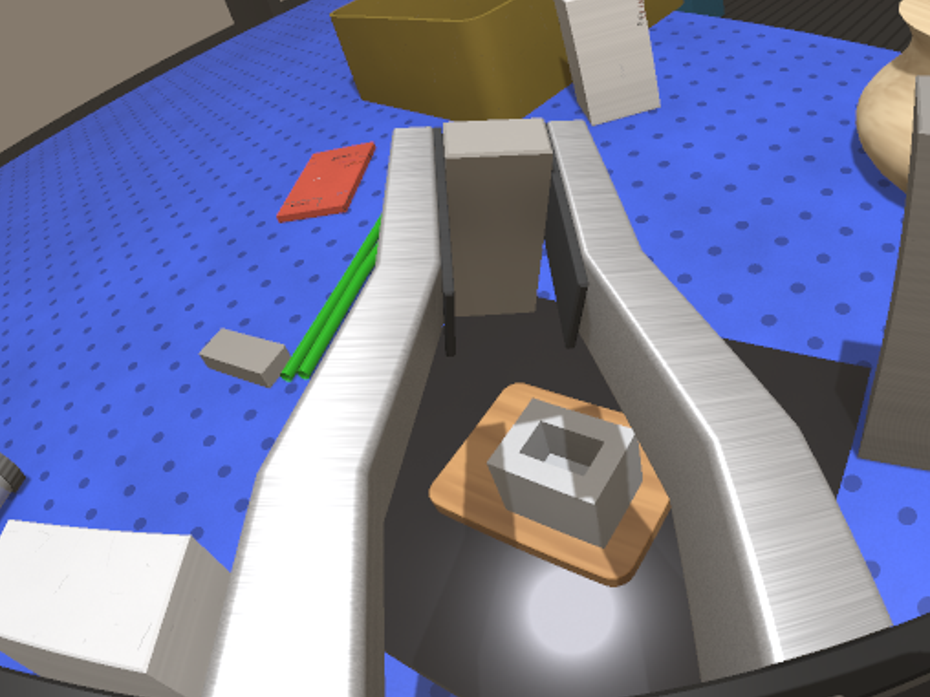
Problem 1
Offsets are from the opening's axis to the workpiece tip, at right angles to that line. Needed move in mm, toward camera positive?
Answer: 4.6 mm

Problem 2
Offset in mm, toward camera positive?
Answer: -4.6 mm

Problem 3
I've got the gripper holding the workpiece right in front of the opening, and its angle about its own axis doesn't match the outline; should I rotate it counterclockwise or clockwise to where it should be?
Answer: Rotate it 37° clockwise.

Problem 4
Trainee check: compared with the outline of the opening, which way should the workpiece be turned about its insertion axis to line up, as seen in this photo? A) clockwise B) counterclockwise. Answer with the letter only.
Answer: A

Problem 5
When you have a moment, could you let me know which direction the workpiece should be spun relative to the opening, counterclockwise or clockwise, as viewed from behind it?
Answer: Clockwise

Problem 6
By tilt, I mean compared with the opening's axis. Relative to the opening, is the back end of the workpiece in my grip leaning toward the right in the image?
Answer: Yes

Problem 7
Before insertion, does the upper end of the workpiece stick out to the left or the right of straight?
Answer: right

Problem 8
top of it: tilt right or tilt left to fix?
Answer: left

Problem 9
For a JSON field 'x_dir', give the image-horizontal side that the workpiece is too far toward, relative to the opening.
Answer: left

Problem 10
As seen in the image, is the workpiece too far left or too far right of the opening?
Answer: Too far left

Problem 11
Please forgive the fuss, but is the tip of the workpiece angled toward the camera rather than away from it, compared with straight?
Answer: No

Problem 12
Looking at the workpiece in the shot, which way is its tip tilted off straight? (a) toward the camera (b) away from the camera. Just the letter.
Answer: b
